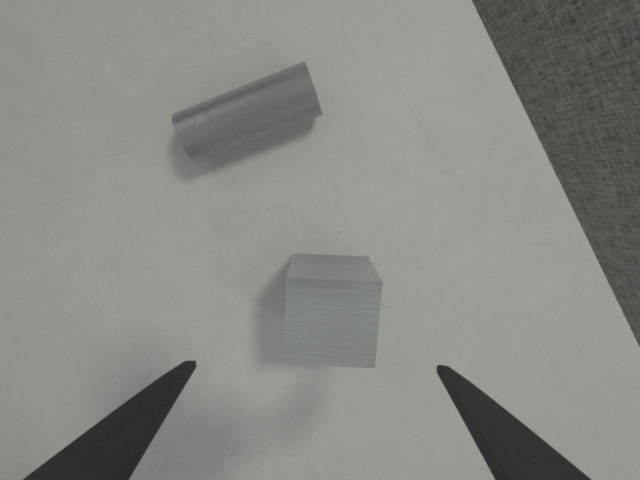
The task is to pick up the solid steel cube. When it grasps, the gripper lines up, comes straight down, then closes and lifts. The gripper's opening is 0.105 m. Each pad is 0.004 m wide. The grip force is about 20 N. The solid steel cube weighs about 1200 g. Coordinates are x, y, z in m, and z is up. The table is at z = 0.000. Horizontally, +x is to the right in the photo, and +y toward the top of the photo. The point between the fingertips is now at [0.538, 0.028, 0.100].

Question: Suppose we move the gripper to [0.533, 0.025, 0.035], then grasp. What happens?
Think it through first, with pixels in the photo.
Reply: Open fingertips: [226, 308] and [392, 311]
Their height above the table: 0.035 m
Way in: clear.
The fingers overlap it by 0.019 m from their tips.
Width at the pads: 0.053 m
Once gripped, the pads press on it head-on.
Weight: about 1200 g
Center of mass: [330, 305], 0.001 m horizontally from the middle of where it's gripped
The pads can hold that.
Answer: It's held firmly, and lifts cleanly.

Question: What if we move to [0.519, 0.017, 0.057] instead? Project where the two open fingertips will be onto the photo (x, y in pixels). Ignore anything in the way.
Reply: [192, 336] and [376, 340]

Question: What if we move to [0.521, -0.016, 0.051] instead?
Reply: [204, 381] and [376, 384]

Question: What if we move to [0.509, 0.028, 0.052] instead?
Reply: [176, 315] and [357, 319]

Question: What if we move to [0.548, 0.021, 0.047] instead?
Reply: [246, 322] and [421, 326]

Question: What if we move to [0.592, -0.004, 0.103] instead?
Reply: [320, 431] and [556, 436]

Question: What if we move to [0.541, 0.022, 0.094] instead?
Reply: [208, 368] and [437, 372]
